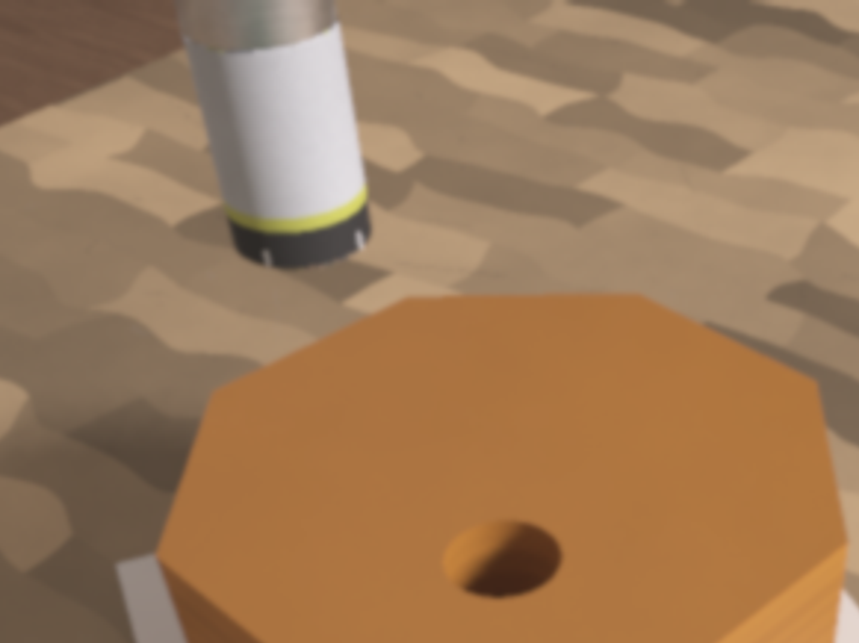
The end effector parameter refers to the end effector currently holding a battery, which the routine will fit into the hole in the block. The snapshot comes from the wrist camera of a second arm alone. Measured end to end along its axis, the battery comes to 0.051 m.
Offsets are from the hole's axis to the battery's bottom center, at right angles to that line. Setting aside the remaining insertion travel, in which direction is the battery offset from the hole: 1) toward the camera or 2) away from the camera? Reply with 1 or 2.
2
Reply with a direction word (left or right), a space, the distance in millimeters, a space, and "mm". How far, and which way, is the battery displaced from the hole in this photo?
left 16.5 mm
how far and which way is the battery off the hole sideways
16.5 mm left
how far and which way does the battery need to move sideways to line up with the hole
16.5 mm right
